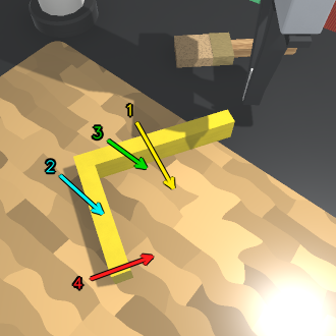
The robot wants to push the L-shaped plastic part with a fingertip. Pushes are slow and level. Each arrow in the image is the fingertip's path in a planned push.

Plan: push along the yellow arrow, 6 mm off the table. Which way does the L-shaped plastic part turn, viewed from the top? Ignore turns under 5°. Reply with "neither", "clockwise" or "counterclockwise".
clockwise
